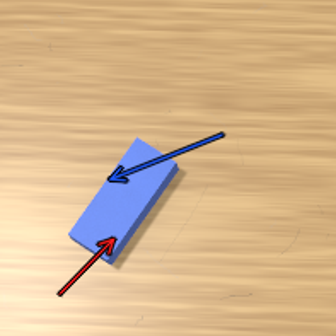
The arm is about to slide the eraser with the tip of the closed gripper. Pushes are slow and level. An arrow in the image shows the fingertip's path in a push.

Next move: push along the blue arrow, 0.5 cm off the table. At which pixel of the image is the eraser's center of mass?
[124, 201]

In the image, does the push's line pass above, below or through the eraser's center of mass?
Above it

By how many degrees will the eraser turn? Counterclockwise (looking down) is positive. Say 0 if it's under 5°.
32
